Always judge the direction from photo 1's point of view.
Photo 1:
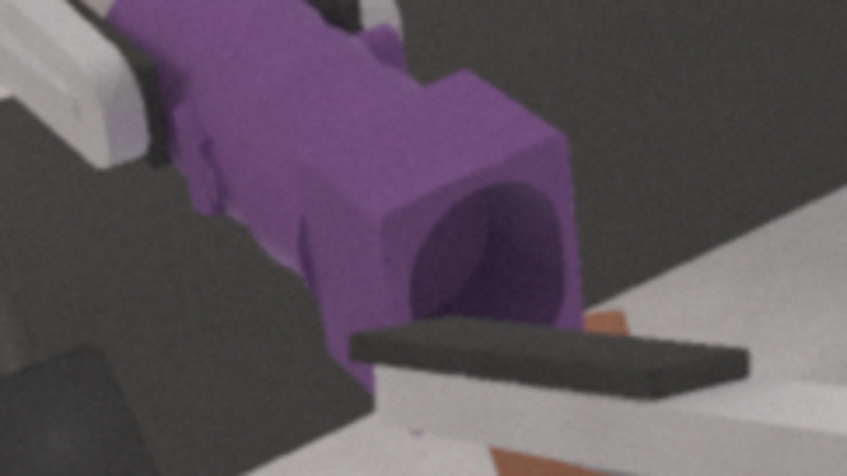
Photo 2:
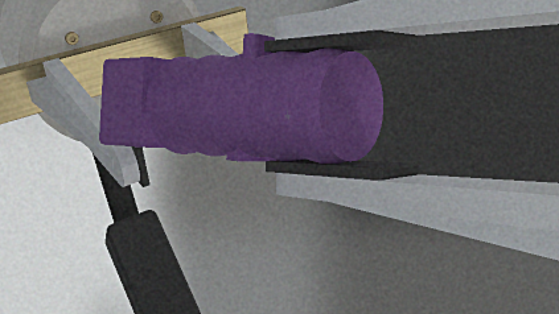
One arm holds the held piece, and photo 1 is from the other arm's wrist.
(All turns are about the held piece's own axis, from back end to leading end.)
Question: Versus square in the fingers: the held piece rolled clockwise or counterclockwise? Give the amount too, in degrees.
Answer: 4° counterclockwise
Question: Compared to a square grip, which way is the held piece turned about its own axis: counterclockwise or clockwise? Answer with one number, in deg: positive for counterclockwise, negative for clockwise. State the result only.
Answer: +4
